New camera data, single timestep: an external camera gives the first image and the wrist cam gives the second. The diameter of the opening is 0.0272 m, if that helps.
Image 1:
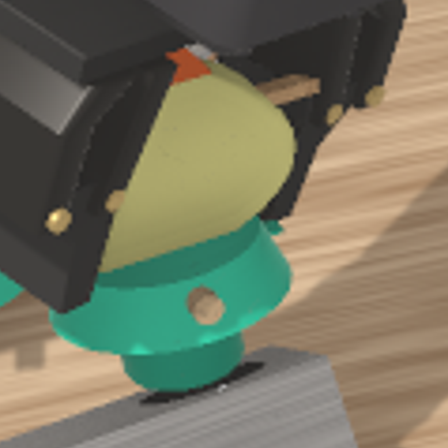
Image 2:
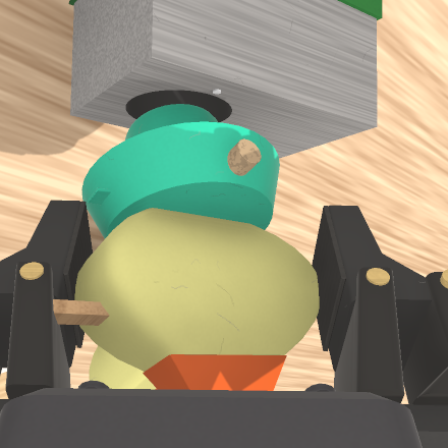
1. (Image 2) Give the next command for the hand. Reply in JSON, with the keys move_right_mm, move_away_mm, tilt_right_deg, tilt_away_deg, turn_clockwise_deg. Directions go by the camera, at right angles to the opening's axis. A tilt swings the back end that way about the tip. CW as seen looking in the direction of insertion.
{"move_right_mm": 1.6, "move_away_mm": -4.5, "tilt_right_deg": -10, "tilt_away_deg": 20, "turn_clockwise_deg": 0}
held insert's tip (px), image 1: [184, 361]
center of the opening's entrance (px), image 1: [202, 383]
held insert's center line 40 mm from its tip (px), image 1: [149, 188]
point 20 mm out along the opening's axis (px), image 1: [172, 291]
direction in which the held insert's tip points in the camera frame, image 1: [0.13, 0.85, 0.50]
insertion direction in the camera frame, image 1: [0.30, 0.94, 0.17]
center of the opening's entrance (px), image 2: [179, 110]
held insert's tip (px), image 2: [172, 134]
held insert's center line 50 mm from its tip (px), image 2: [206, 310]
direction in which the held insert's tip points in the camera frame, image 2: [-0.18, -0.90, 0.40]
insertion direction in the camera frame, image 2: [0.01, -1.00, 0.08]
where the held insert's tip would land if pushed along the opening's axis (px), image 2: [172, 116]
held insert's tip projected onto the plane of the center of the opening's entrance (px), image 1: [192, 383]

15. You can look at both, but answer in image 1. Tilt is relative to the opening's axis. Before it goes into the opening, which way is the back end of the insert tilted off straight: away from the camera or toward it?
The back end is tilted 21° toward the camera.
